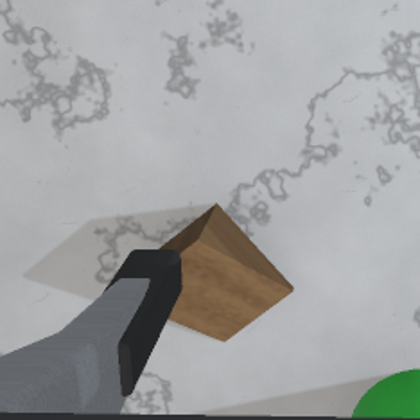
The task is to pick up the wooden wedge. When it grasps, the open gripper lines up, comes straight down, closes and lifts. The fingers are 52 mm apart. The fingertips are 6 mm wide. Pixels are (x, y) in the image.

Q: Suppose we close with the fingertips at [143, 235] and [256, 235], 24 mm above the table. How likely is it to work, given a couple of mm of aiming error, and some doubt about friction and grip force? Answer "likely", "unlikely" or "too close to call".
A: unlikely
